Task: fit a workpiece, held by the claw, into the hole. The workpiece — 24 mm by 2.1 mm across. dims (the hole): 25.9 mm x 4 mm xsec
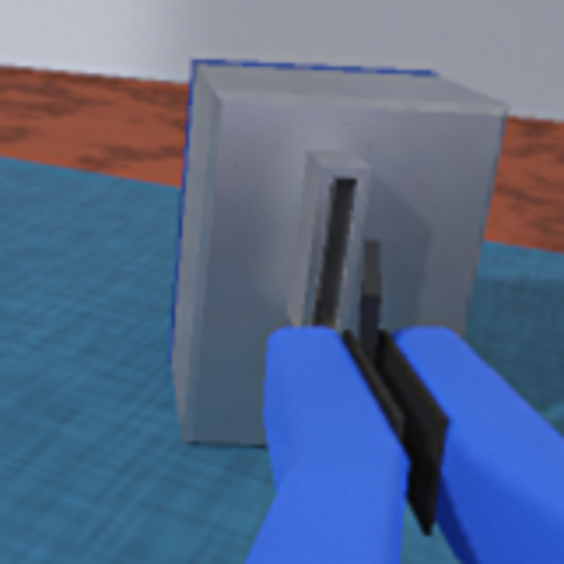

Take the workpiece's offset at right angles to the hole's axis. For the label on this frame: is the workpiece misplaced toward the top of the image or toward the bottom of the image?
Bottom
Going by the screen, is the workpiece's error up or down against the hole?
The error is down on the screen.
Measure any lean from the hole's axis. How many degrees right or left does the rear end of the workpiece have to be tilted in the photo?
15.6° right.
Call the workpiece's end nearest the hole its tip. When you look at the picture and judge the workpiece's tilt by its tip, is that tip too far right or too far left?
The tip is too far right.
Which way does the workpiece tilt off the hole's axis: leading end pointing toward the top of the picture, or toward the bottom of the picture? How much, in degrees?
5.8 degrees down
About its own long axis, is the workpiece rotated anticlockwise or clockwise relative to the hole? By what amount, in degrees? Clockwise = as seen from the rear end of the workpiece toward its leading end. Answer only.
2.9 degrees anticlockwise
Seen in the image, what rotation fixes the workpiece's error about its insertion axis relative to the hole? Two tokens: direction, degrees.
clockwise 2.9
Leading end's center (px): (365, 316)
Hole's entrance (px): (334, 256)
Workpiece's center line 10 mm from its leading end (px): (365, 336)
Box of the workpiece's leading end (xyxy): [352, 239, 379, 391]
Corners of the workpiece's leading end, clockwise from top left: (365, 239), (379, 240), (366, 391), (352, 389)
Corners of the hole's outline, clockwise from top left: (332, 178), (357, 180), (336, 329), (312, 328)
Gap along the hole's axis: 12.7 mm
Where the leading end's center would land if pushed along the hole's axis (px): (345, 286)
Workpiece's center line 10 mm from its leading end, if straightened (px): (384, 344)
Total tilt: 16.7 degrees
